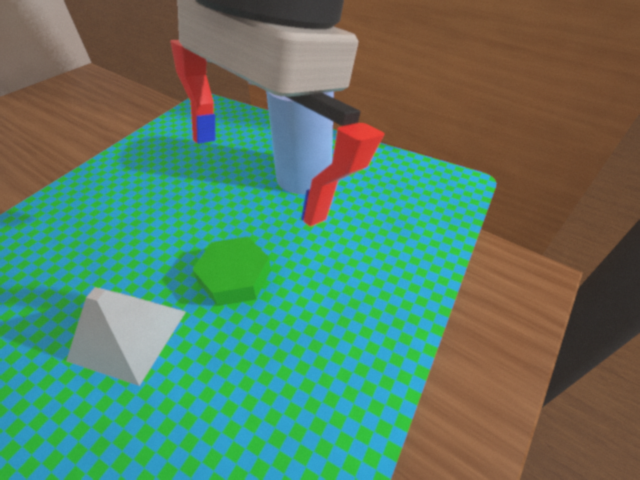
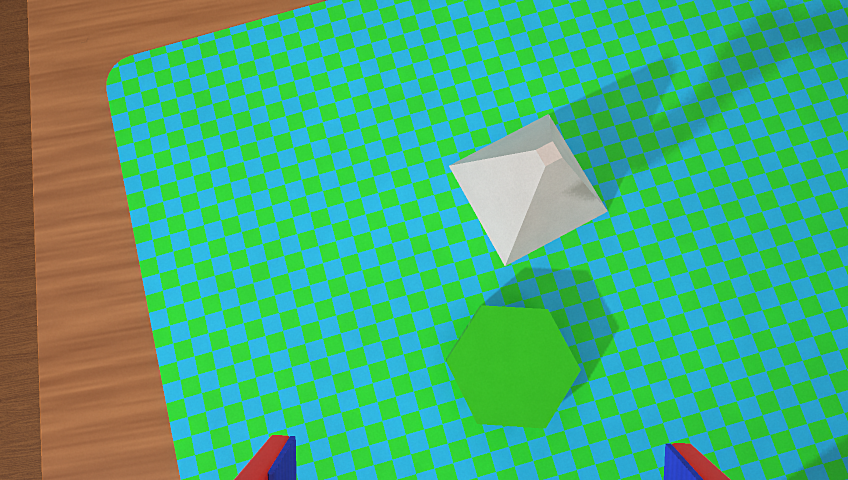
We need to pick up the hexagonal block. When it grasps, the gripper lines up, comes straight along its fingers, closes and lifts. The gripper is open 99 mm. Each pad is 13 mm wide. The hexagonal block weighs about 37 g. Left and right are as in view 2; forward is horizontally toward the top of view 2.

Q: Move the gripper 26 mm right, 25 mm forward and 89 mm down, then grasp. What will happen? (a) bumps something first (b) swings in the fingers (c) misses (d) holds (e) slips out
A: d

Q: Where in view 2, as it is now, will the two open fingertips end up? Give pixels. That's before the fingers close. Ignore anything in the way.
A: [411, 349] and [633, 352]

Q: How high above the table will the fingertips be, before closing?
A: 15 mm

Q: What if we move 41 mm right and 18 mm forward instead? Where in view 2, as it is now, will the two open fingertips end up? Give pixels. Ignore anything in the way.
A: [446, 391] and [812, 397]

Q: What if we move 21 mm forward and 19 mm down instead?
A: [315, 371] and [632, 376]

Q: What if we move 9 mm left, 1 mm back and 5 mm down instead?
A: [269, 457] and [623, 465]

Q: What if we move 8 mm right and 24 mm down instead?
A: [342, 439] and [658, 445]

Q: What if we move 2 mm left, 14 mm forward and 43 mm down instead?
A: [326, 386] and [604, 391]

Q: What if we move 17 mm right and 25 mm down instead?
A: [370, 437] and [683, 443]
